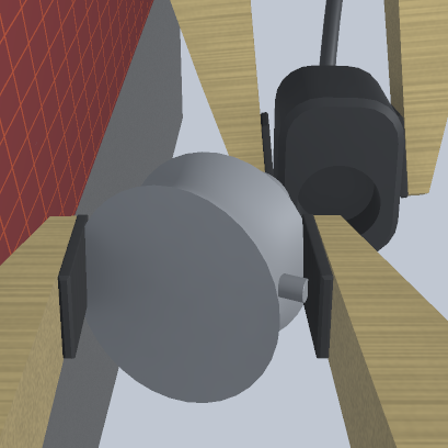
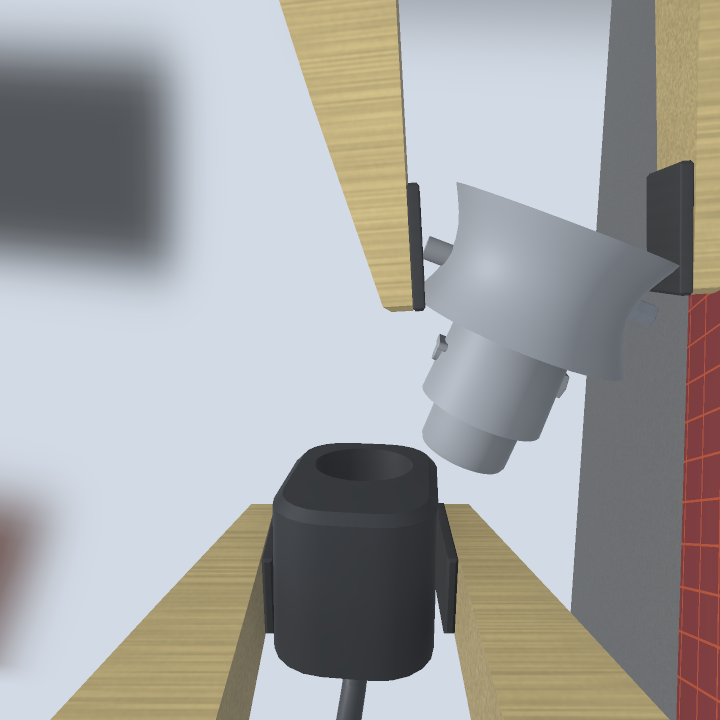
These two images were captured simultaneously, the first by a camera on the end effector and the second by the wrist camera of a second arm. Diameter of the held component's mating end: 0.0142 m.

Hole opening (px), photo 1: [338, 203]
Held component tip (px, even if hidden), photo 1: [258, 204]
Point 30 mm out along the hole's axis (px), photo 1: [361, 292]
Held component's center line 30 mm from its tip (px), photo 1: [193, 271]
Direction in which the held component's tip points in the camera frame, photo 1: [0.42, -0.16, 0.89]
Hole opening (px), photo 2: [363, 463]
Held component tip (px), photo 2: [461, 451]
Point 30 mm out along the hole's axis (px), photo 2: [366, 280]
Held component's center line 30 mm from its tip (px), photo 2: [540, 276]
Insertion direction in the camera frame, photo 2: [-0.01, 0.99, 0.17]
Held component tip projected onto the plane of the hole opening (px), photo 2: [461, 469]
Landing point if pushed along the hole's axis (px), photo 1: [258, 197]

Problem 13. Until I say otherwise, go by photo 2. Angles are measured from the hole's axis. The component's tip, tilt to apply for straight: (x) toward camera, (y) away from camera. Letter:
x

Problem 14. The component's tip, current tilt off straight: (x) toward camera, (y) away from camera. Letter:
y

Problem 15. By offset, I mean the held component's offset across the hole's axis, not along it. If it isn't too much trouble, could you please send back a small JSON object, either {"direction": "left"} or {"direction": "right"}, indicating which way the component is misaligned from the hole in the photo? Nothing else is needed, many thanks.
{"direction": "right"}

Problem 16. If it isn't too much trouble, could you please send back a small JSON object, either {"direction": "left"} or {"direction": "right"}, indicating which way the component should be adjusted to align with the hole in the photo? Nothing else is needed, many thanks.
{"direction": "left"}

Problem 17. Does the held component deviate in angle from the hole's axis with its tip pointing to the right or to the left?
Left

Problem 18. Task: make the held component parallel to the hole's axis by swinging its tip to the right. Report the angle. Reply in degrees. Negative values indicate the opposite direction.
20

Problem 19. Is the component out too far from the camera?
No

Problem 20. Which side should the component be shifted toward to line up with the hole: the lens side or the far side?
the far side

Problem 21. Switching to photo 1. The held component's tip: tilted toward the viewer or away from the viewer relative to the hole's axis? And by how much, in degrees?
Away, 8°
